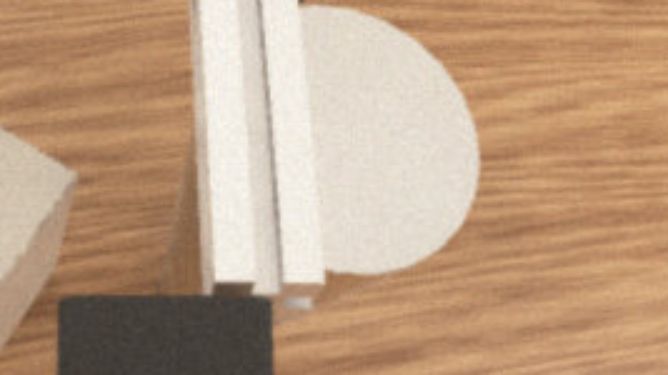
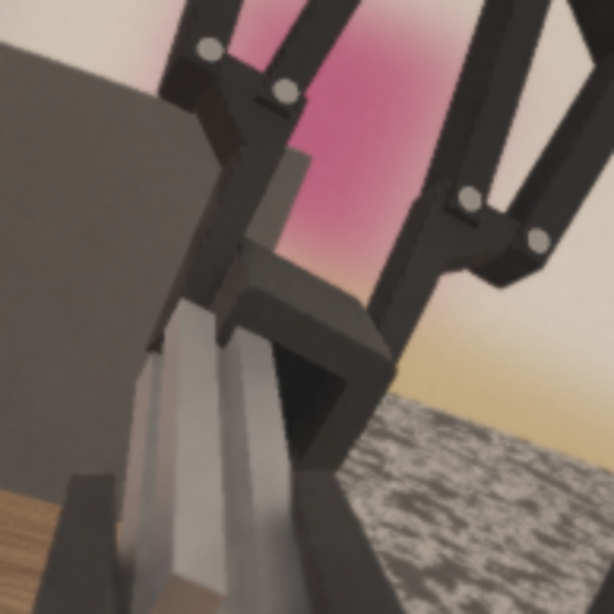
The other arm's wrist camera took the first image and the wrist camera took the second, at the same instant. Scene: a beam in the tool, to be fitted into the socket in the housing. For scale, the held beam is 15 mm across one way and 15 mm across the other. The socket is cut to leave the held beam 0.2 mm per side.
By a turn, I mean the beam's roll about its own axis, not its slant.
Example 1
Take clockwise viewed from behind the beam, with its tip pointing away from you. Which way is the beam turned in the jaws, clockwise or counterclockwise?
Clockwise

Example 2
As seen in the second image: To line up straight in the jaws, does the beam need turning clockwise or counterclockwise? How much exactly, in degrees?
Counterclockwise, 27.4 degrees

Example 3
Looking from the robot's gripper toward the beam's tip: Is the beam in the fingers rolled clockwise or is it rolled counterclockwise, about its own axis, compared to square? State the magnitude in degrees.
Clockwise, 27.4 degrees
